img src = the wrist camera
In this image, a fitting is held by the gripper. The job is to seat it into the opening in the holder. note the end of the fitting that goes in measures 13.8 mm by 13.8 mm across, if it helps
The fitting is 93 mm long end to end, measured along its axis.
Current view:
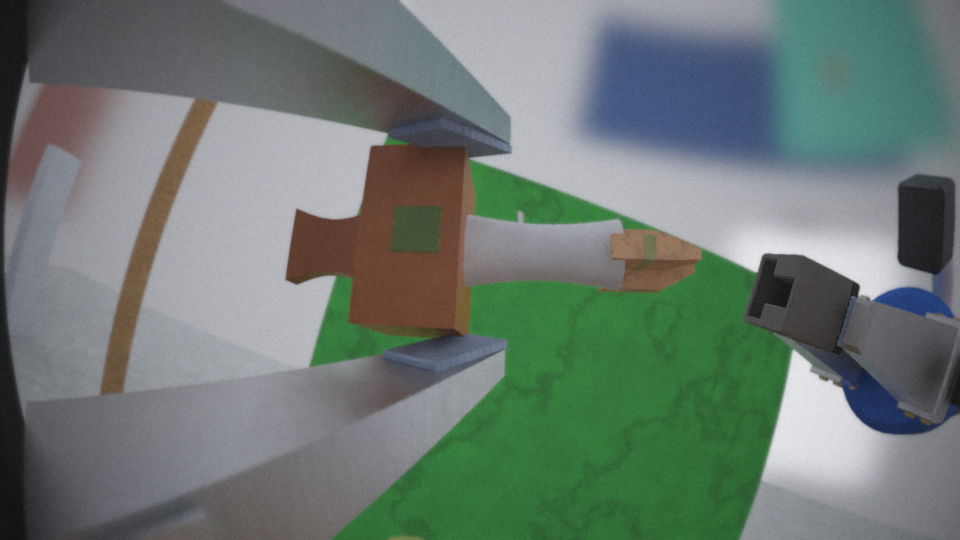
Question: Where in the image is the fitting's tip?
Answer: [695, 257]
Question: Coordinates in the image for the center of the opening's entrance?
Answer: [771, 289]
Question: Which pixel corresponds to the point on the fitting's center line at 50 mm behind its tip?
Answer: [476, 250]
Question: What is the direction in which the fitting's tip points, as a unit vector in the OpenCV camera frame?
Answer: [1.00, 0.03, -0.07]
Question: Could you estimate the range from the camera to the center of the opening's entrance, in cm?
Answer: 11.8 cm
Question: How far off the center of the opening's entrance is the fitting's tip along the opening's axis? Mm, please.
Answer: 26.2 mm
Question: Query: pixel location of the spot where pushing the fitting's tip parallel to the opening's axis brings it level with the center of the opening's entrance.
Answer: [779, 291]
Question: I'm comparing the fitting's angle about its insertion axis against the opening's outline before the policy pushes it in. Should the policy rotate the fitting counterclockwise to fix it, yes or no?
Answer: No.
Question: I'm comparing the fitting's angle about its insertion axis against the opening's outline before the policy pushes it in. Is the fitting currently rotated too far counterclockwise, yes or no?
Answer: Yes.
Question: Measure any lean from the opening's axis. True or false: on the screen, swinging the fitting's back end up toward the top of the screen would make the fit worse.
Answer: False
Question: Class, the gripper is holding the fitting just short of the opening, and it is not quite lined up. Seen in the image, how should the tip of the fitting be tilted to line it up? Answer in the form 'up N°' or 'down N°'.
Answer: down 17°
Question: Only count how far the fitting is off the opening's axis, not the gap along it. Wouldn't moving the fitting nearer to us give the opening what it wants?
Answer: No
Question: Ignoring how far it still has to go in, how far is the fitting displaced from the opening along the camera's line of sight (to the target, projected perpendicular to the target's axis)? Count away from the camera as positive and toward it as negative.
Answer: -3.5 mm
